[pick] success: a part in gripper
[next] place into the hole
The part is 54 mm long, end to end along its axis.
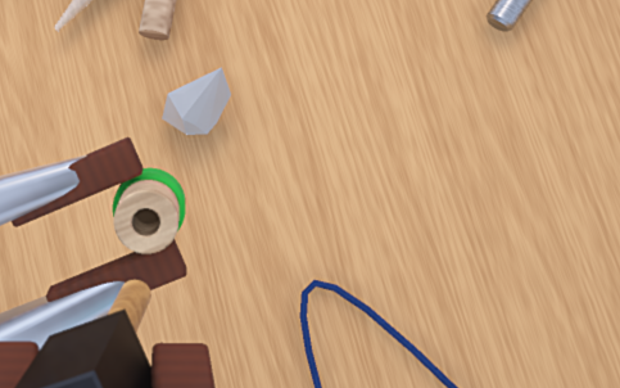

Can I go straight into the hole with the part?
No. Swing the part's back end 7° to the right and 4° toward the top of the picture, pivoting on its tip. Move the part 7.7 mm toward the top of the picture. Then slide it straight in.
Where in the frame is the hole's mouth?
(145, 222)
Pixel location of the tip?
(136, 293)
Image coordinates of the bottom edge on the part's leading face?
(136, 305)
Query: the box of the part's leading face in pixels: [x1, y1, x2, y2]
[124, 281, 148, 305]
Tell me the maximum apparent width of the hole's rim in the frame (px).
29
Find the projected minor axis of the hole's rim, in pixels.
28
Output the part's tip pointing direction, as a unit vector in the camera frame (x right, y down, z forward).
[0.20, -0.21, 0.96]
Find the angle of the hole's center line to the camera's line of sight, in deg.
13
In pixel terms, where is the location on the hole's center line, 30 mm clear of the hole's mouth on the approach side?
(138, 256)
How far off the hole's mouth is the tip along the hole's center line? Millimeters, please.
Can't tell exactly from nearly end-on: about 18 to 39 mm. A side view would settle it.
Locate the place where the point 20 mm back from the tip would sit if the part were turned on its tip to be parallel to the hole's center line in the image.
(129, 327)
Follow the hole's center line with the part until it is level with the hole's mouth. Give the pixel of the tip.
(143, 255)
